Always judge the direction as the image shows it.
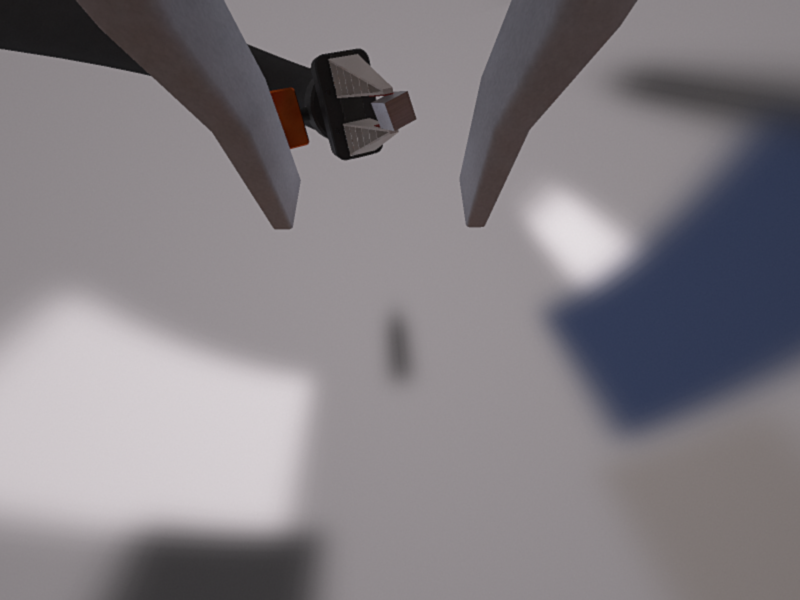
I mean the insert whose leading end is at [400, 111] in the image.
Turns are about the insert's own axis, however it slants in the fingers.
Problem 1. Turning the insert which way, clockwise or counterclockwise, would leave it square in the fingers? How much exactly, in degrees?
14° clockwise

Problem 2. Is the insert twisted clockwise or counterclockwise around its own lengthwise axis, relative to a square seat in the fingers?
Counterclockwise

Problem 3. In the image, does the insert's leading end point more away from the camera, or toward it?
Toward
